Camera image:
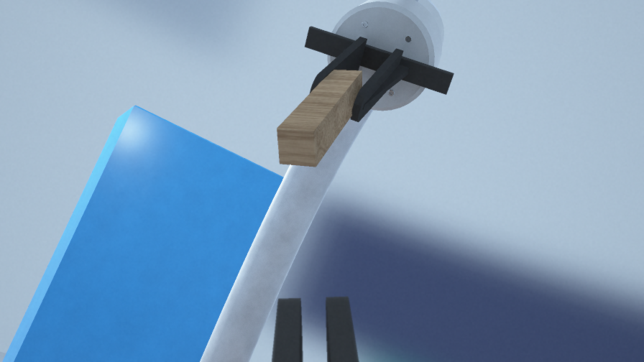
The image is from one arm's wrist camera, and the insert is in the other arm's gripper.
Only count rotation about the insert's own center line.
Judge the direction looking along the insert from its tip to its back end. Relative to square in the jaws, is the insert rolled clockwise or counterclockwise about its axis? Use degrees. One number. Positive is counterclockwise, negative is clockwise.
+16

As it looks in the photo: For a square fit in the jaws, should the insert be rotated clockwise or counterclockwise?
clockwise

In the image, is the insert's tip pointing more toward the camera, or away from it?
toward

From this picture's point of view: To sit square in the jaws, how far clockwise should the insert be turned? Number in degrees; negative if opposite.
+16
